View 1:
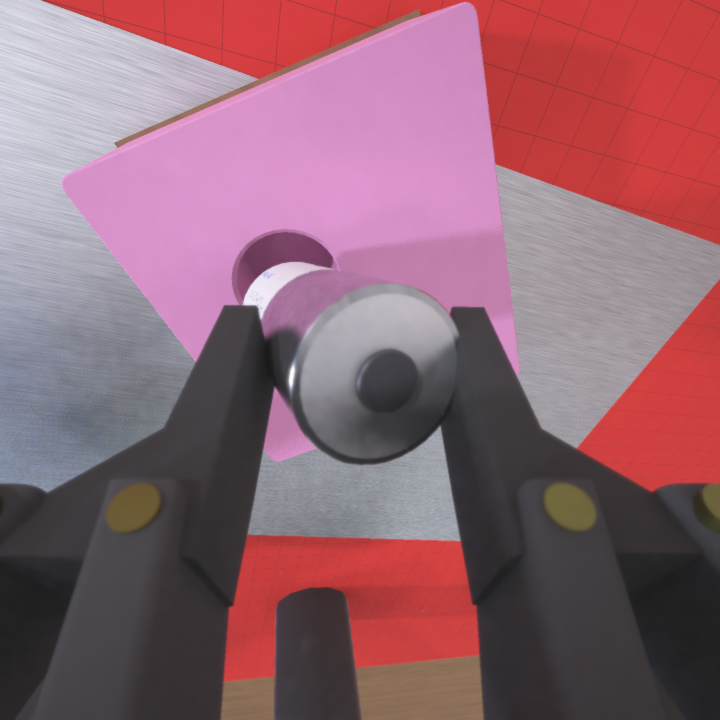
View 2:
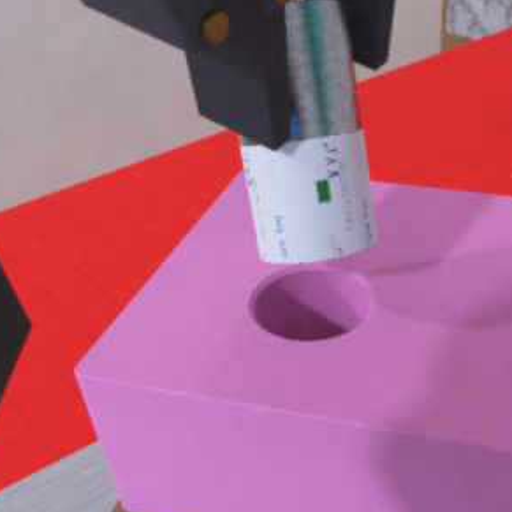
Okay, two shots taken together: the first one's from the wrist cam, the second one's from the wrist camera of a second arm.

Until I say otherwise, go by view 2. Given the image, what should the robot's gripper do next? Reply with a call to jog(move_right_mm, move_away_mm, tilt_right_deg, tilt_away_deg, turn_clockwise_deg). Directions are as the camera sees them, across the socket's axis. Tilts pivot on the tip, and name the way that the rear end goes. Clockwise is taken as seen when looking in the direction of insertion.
jog(-2.5, 0.3, 5, -22, 0)
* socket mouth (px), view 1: (289, 284)
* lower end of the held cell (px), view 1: (296, 316)
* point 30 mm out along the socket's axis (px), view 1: (291, 346)
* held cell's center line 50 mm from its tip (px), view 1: (385, 380)
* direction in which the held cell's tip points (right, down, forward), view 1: [-0.38, -0.28, 0.88]
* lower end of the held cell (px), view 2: (319, 249)
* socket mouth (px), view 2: (312, 299)
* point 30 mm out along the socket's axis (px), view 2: (303, 184)
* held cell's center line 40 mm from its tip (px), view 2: (289, 60)
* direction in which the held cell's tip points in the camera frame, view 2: [0.13, 0.96, 0.26]
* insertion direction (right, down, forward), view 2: [0.01, 0.80, 0.60]
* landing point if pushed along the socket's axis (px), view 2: (323, 299)
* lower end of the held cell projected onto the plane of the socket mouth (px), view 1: (295, 291)

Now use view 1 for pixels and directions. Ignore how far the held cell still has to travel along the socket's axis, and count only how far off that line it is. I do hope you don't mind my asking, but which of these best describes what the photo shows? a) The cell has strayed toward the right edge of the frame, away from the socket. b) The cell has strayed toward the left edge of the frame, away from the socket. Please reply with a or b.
a

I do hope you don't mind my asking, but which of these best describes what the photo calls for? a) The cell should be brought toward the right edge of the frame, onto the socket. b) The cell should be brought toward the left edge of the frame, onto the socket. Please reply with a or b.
b
